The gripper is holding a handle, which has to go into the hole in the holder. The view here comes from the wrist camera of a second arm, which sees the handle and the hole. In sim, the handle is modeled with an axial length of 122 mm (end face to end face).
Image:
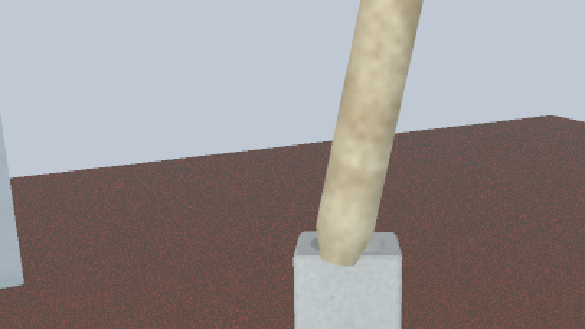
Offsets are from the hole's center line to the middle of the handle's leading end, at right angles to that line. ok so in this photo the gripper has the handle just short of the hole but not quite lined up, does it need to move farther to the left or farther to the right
farther to the right

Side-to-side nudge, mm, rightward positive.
1 mm

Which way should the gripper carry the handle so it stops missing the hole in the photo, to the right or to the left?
It should carry it to the right.

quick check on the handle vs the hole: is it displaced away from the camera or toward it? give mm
toward the camera, 15 mm

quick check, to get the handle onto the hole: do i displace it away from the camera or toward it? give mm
away from the camera, 15 mm

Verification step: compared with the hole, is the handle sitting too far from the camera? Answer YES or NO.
NO

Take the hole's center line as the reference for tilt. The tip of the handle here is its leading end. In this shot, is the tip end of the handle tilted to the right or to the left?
It's tilted to the left.
